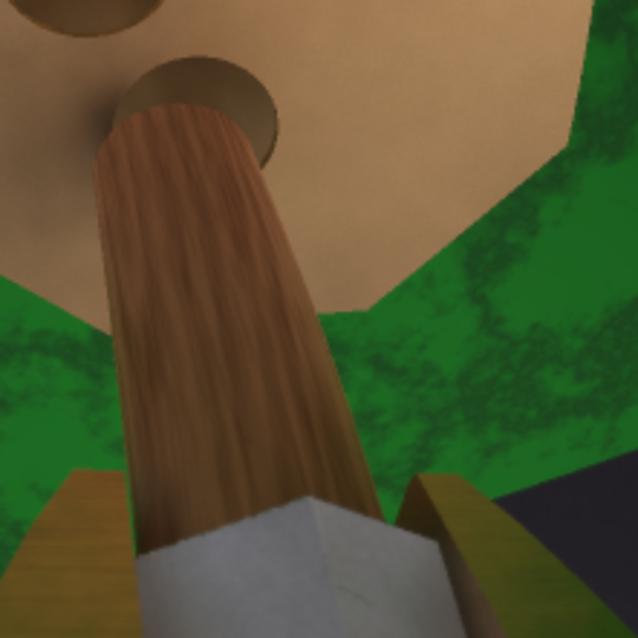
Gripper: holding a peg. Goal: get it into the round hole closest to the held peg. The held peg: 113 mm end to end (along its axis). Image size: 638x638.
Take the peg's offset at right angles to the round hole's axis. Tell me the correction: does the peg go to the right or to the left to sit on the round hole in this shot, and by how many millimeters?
To the right, 6 millimeters
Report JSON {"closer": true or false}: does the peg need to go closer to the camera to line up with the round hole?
{"closer": true}
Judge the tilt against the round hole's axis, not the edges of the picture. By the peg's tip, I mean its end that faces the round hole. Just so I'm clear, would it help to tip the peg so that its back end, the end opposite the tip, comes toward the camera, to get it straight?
Yes
